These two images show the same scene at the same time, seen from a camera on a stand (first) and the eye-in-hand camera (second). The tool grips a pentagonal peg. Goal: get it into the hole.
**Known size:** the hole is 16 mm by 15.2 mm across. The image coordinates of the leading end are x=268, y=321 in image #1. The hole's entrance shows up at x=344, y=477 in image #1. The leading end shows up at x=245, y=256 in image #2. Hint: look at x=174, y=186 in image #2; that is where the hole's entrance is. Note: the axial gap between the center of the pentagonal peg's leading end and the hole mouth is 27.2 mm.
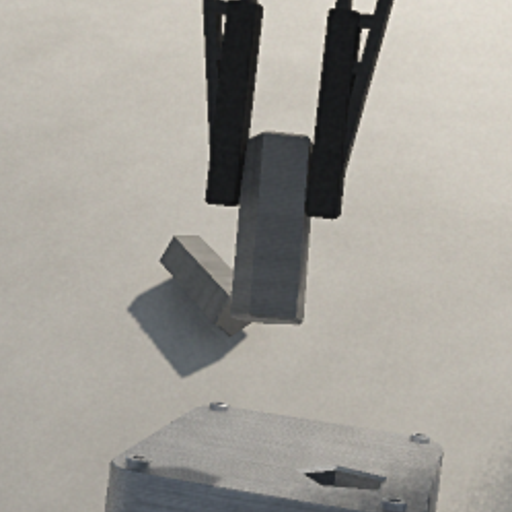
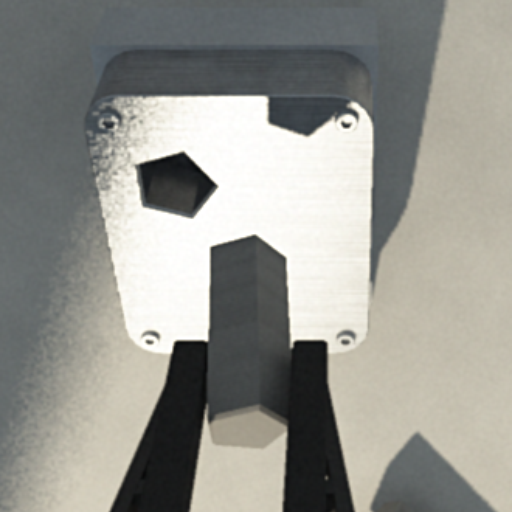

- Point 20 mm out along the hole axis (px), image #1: x=356, y=370
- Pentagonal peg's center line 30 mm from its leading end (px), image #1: x=280, y=163
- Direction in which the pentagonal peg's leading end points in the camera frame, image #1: [-0.08, 0.97, -0.22]
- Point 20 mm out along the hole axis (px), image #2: x=160, y=249
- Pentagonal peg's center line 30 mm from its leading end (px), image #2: x=247, y=404
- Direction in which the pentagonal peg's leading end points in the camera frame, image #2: [-0.08, -0.77, 0.64]
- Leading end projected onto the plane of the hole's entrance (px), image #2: x=256, y=169
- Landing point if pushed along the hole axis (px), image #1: x=250, y=467

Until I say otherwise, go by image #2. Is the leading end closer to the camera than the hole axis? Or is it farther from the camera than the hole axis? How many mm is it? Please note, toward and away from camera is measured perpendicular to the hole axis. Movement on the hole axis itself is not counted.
Closer, 8.0 mm

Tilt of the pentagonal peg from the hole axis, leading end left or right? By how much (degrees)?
Left, 7°

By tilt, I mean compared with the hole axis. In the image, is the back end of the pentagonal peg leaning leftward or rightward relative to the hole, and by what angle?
Rightward, 7°

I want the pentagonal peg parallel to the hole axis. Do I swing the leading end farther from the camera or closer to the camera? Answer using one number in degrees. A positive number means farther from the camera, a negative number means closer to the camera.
+10

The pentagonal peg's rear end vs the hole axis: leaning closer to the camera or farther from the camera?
Farther

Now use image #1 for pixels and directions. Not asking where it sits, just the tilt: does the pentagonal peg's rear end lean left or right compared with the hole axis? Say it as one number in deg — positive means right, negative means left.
-3

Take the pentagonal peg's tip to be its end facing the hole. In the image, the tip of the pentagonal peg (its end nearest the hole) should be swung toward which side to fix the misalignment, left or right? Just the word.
left
